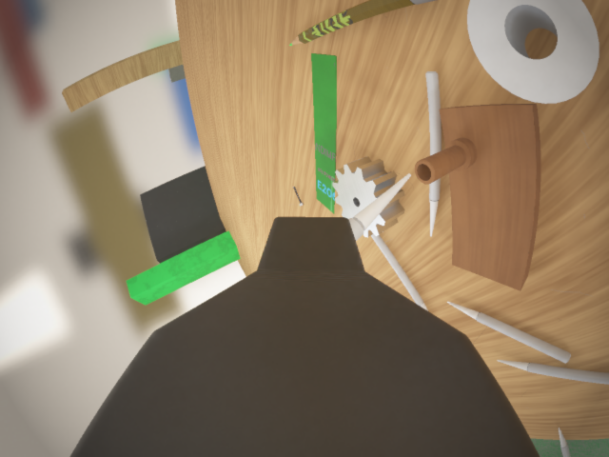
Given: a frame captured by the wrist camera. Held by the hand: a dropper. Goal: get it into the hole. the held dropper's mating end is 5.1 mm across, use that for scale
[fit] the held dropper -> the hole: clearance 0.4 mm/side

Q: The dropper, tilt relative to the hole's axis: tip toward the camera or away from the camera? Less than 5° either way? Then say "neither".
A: toward
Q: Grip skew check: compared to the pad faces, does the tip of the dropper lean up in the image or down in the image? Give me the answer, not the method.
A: up
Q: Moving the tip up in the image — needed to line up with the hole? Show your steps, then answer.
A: Tip at (409, 174), hole at (423, 172)
Gap along the axis ≈ 6.4 mm
Pushed straight in, it lands at (420, 169)
Its miss has a component of 4.1 px up in the image
Scale that way ≈ 3.02 px/mm
Offset = 4.1 / 3.02 = 1.4 mm
Final answer: no
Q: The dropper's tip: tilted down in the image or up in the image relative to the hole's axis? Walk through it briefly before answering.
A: Tip at (409, 174)
20 mm back along its center line: (369, 214)
If it were straight, that would be at (365, 196)
The difference has a component of 18.2 px down in the image
At about 3.61 px/mm, that's 18.2 / 3.61 = 5.0 mm
Its tail end leans asin(5.0 / 20) = 14° that way, so its tip points up in the image
Final answer: up
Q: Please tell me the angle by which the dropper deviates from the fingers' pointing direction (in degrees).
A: 60
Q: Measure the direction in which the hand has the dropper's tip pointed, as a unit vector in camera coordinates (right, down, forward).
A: [0.74, -0.65, 0.17]
